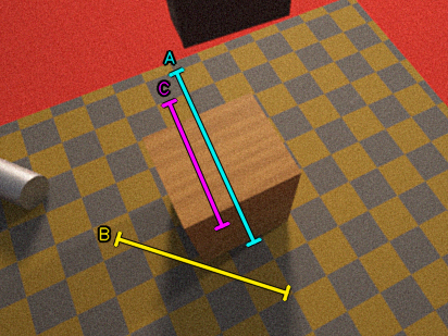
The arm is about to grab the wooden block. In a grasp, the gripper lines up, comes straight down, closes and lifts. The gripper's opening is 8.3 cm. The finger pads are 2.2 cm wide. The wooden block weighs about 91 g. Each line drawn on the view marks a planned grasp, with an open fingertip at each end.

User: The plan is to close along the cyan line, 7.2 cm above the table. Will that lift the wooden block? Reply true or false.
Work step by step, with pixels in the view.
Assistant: Open fingertips: (176, 72) and (253, 242)
Way in: clear.
Between the pads: nothing. They close 0.9 cm short of it.
Answer: false
